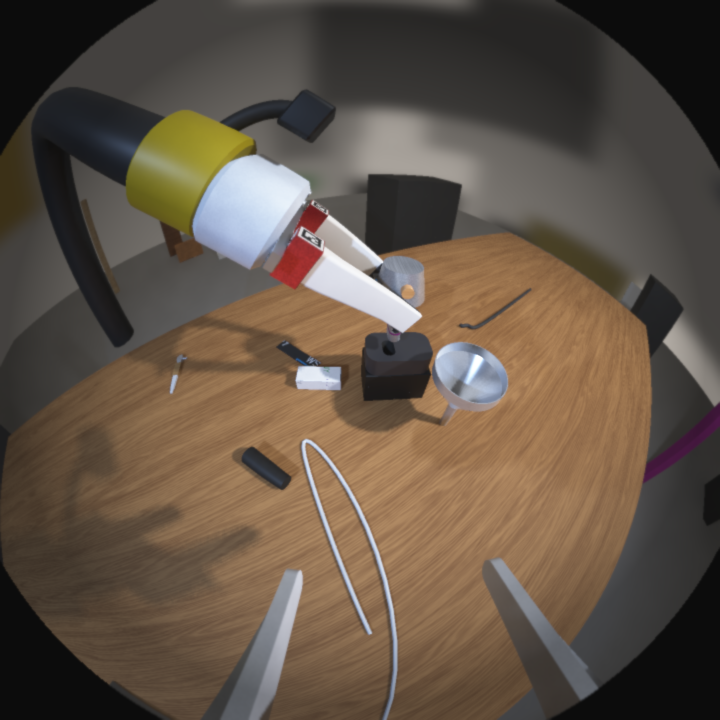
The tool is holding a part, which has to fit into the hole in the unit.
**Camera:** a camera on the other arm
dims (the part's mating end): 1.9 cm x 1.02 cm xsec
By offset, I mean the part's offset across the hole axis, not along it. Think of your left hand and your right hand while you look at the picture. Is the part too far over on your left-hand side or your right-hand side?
It's too far over on the right-hand side.
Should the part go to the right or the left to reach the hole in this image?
The left
